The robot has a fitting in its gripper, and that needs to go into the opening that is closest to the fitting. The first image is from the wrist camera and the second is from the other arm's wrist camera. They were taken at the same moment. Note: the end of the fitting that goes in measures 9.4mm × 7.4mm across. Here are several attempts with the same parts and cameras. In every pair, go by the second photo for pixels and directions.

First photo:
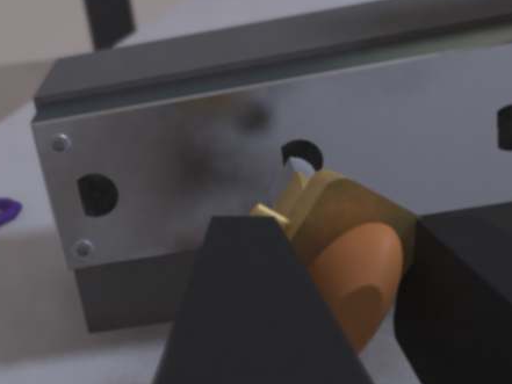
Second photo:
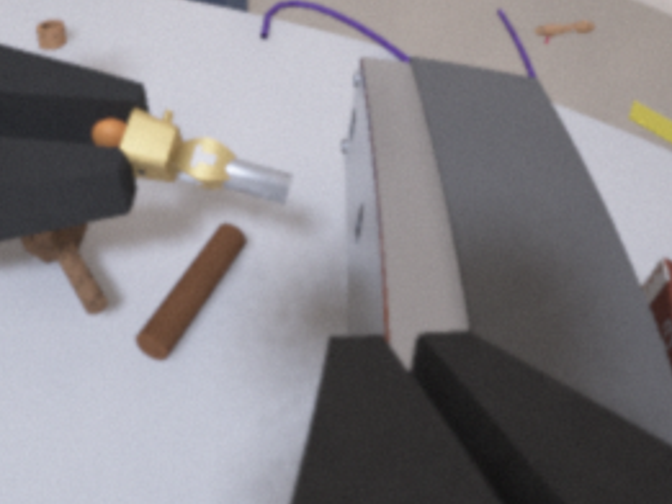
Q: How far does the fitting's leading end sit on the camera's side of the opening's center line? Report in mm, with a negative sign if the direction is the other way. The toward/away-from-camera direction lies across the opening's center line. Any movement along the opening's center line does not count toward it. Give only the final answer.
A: -1
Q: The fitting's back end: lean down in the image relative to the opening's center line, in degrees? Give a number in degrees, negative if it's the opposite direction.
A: -9
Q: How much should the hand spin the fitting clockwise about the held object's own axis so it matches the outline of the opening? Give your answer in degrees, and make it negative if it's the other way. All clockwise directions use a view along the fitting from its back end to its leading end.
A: -38
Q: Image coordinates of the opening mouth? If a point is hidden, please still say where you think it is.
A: [358, 223]
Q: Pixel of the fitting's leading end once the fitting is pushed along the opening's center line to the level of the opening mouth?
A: [361, 195]
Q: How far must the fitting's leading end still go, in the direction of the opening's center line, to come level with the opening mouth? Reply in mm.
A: 19 mm

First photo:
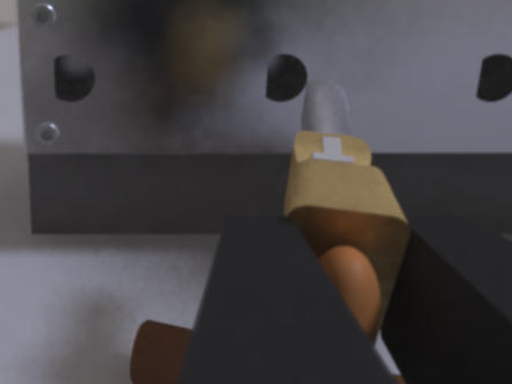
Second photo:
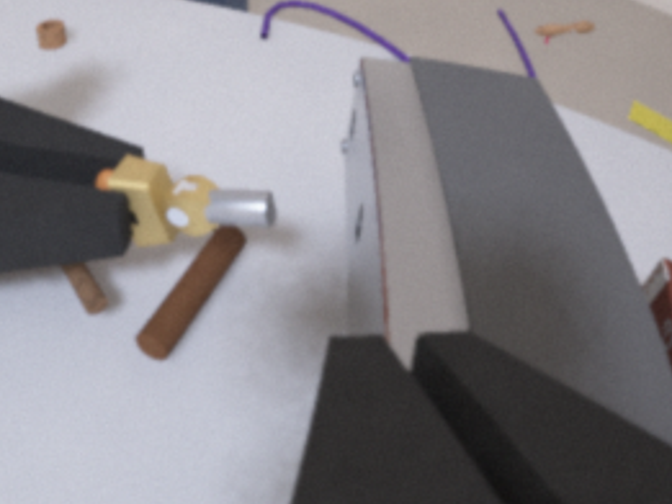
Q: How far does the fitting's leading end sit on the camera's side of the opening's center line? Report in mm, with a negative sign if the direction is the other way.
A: 2
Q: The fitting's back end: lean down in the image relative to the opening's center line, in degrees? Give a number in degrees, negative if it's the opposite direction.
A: 3
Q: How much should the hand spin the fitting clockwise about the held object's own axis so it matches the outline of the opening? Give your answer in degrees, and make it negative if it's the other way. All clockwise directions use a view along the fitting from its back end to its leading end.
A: 0
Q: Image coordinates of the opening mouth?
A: [358, 223]
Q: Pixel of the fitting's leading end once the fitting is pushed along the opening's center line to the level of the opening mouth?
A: [360, 219]
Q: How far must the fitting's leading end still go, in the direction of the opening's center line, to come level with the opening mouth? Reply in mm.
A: 23 mm

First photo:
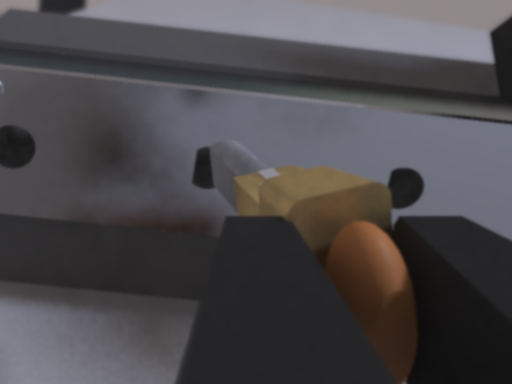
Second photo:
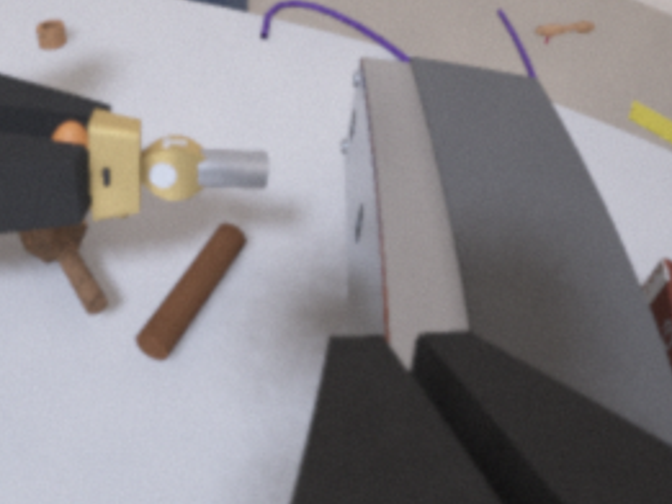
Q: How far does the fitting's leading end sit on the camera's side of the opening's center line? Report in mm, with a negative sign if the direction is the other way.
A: 6
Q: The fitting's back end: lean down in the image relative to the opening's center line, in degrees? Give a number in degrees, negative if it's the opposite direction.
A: 4
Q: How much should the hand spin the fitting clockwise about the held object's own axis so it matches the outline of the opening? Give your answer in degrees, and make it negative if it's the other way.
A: 15
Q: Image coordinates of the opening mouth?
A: [358, 223]
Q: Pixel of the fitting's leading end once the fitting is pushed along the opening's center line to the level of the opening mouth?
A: [367, 181]
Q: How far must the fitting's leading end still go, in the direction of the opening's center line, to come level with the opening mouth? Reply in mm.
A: 25 mm

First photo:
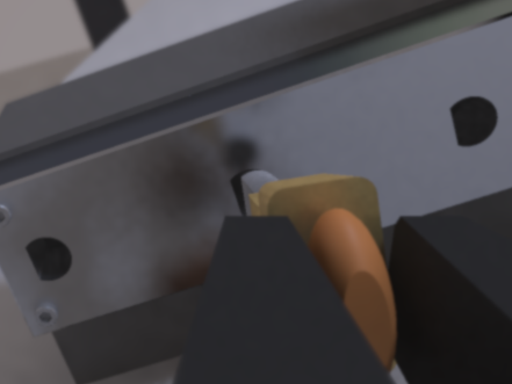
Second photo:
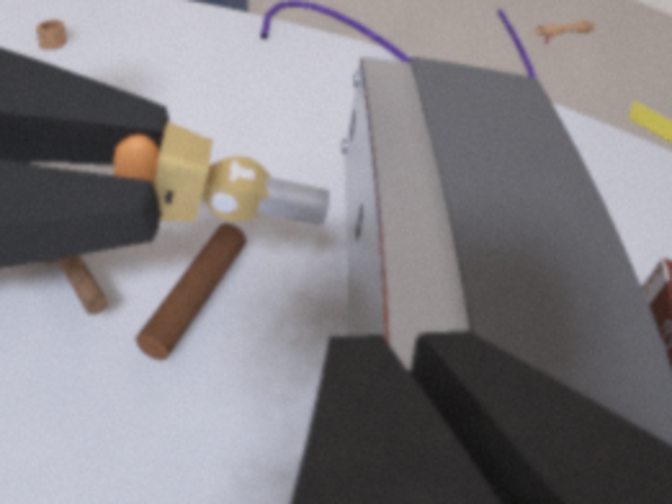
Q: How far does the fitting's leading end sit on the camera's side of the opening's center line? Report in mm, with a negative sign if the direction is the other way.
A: 3
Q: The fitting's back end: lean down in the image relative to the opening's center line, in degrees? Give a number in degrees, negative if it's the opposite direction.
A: -5
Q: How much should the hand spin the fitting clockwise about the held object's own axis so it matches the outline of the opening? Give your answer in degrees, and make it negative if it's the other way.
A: -11
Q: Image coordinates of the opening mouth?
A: [358, 223]
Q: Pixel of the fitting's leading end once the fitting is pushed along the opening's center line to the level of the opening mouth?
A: [362, 211]
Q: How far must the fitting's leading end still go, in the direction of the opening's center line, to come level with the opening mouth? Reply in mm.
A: 10 mm

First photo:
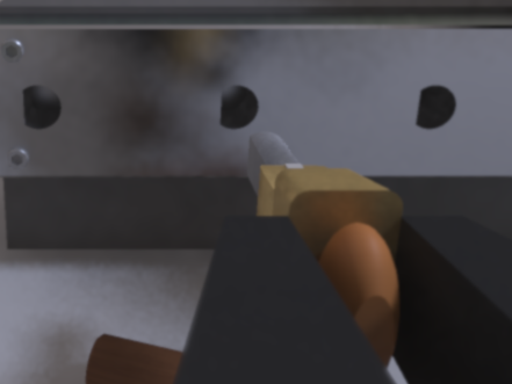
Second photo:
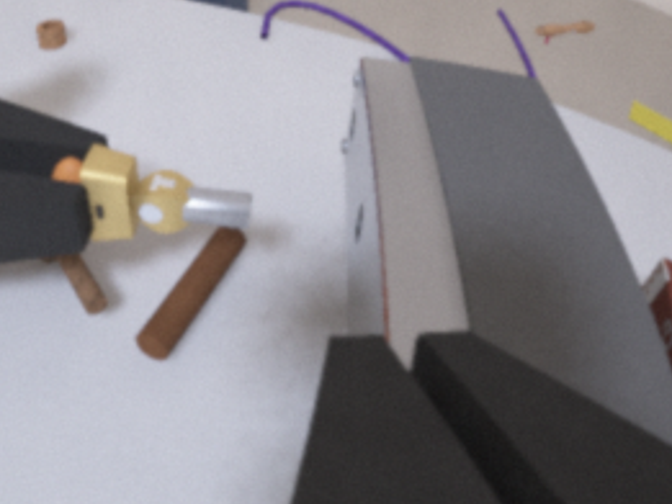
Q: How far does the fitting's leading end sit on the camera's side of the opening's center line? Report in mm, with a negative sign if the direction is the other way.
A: 0
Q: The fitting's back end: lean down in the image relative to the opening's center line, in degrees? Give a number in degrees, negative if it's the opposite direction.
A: 0
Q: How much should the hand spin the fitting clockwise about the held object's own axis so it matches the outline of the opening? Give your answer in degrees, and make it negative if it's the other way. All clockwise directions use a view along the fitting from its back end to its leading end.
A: 0
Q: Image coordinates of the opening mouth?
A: [358, 223]
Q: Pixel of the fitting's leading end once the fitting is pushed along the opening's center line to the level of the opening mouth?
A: [358, 223]
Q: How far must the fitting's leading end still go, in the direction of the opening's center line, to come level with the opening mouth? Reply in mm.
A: 28 mm

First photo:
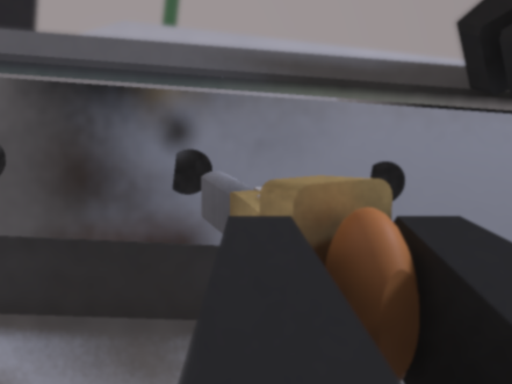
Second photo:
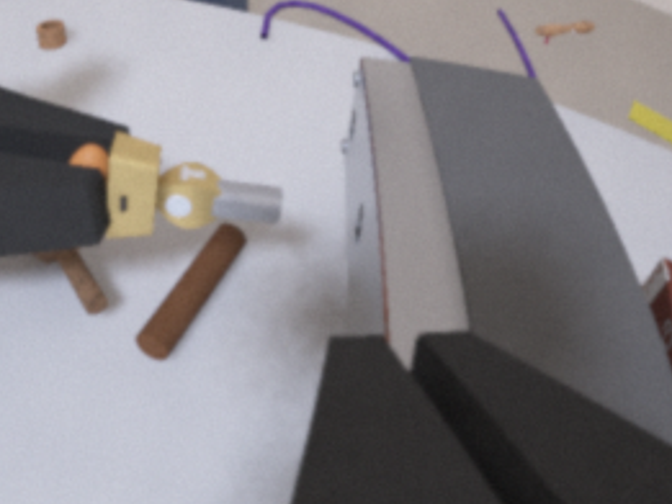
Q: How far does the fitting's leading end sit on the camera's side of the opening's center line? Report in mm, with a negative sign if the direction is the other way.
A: 2
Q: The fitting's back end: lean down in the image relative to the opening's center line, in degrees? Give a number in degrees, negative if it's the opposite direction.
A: 0
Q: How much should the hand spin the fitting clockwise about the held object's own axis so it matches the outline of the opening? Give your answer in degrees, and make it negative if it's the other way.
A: 5
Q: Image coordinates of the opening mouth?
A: [358, 223]
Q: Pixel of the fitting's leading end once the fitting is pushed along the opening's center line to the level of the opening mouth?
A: [361, 215]
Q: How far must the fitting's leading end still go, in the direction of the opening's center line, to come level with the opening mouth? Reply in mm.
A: 21 mm
